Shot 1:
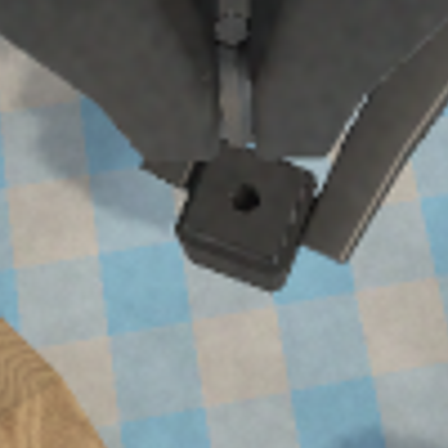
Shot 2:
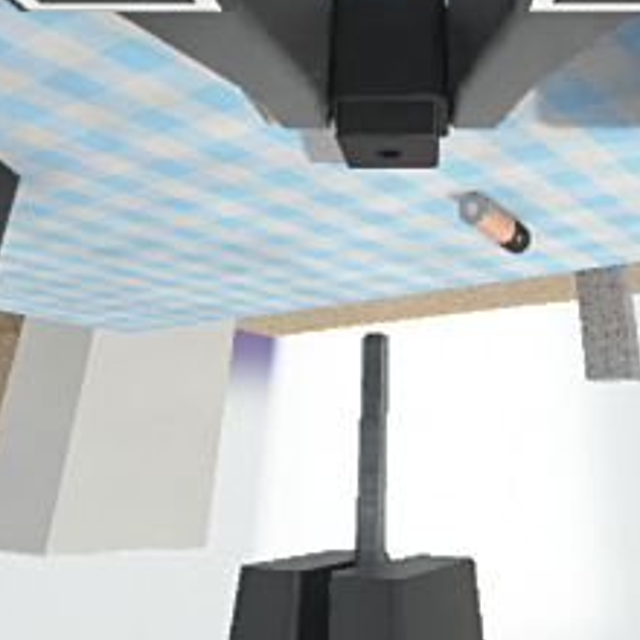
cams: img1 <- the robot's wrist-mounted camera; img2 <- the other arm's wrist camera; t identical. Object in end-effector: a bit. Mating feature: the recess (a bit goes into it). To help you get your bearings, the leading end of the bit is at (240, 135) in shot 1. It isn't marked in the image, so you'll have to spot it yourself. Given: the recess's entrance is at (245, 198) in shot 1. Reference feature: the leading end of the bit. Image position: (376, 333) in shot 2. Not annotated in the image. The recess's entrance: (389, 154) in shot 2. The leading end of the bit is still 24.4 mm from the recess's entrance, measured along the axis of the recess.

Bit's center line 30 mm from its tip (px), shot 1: (233, 49)
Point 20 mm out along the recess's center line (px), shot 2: (386, 299)
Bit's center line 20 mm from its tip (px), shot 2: (370, 523)
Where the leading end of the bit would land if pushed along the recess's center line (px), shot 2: (381, 148)
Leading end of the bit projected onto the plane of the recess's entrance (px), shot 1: (245, 180)

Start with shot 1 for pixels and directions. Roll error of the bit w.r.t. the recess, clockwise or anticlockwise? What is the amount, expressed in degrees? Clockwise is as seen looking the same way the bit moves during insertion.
Hard to tell from this view: somewhere between 24.0 deg clockwise and 17.0 deg anticlockwise. A closer look or another angle would help.

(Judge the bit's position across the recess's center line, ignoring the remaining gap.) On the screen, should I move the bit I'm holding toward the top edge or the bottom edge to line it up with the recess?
bottom

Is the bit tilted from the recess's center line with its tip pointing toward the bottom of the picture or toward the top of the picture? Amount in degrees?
Down, 0.6 deg

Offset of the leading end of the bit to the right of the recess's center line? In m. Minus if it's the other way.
0.000
